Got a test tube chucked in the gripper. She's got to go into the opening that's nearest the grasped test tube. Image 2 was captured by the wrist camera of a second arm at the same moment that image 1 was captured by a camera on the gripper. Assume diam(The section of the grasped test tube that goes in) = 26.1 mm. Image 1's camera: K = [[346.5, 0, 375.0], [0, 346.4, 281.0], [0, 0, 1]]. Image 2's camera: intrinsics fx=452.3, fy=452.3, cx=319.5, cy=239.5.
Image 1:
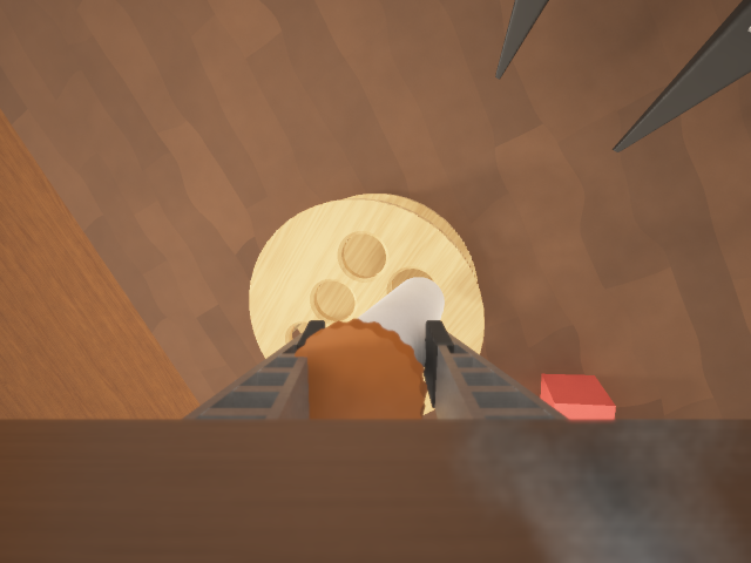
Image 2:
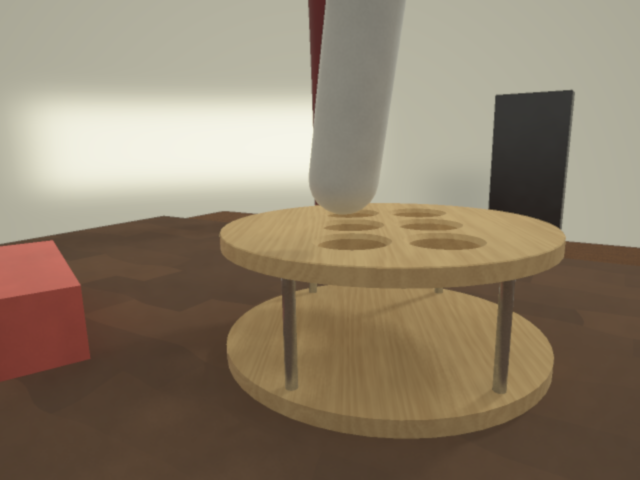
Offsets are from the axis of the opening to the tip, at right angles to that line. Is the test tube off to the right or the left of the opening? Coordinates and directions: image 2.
It's off to the left.
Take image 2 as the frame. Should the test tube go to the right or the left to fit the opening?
It should go to the right.
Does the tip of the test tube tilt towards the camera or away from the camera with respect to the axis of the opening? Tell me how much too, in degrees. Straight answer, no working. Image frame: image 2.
5° away
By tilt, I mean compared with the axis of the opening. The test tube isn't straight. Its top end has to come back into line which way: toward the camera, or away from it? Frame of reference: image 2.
away
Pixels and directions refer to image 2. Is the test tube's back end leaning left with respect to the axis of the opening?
No
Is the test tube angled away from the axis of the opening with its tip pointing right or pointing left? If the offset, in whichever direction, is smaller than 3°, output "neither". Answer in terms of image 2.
Left
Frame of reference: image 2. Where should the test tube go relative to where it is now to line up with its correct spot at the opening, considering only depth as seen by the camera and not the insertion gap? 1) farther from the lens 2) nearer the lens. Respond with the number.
1
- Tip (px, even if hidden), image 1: (422, 297)
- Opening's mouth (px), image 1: (412, 292)
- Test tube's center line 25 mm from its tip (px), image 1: (415, 307)
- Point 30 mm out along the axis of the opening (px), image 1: (406, 311)
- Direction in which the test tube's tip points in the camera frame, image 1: [0.26, -0.14, 0.95]
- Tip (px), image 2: (339, 212)
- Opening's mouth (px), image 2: (351, 241)
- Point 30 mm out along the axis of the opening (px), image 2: (351, 163)
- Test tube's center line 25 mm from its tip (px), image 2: (347, 145)
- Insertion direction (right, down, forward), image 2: [0.02, 0.98, 0.21]
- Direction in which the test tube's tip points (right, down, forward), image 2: [-0.11, 0.95, 0.31]
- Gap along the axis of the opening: 11.9 mm
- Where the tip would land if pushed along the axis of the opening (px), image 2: (339, 243)
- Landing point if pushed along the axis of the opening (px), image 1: (423, 290)
